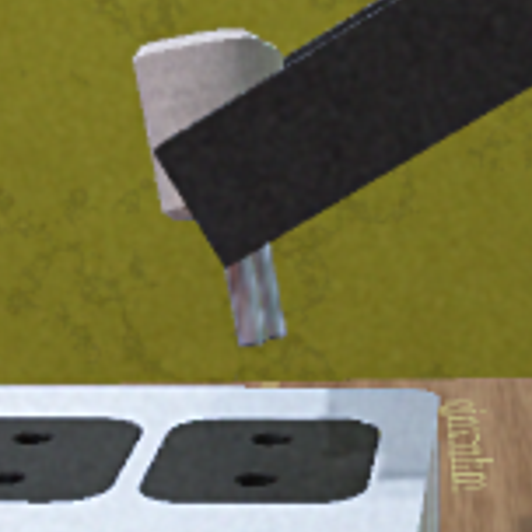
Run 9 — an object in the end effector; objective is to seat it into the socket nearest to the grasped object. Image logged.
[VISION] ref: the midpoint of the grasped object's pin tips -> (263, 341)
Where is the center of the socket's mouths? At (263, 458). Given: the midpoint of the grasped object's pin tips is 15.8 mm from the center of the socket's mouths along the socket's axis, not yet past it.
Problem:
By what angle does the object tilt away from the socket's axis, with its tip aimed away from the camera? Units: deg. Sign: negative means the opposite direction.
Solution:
-13.6
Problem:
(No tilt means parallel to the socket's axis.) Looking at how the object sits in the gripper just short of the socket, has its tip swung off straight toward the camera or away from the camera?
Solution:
Its tip has swung 13.6° toward the camera.
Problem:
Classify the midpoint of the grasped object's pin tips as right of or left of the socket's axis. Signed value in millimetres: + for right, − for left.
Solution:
0.8
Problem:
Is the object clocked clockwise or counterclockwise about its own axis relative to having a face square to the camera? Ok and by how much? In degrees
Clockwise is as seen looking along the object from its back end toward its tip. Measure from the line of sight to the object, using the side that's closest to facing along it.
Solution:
Clockwise, 8.7°
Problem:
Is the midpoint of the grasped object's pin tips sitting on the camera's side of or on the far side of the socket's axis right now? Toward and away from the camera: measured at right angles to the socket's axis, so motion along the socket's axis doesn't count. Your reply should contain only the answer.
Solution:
Far side
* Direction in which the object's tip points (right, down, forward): [0.17, 0.97, 0.18]
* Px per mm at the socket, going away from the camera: 2.1
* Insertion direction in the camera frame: [0.01, 0.92, 0.40]
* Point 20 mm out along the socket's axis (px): (257, 325)
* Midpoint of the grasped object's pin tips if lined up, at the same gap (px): (259, 353)
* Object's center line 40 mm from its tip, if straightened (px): (251, 61)
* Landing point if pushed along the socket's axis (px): (268, 445)
